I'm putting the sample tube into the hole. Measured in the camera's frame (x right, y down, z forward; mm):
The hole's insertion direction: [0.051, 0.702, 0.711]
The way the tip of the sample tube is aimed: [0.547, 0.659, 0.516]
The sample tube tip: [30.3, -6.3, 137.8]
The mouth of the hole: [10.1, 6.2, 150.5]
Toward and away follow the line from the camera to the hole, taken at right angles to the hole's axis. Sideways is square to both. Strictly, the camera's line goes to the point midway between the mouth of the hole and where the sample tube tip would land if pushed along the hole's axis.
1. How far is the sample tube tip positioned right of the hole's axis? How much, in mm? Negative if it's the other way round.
20.8
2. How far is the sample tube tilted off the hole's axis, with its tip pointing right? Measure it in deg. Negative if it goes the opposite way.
31
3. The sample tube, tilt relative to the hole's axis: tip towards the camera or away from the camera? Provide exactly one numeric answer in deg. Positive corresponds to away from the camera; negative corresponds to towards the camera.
-2
